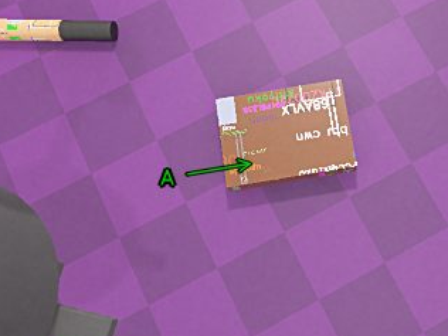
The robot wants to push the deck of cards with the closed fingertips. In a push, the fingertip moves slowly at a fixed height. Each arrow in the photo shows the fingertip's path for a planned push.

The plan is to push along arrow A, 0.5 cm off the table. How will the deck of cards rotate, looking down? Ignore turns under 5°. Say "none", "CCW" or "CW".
CCW
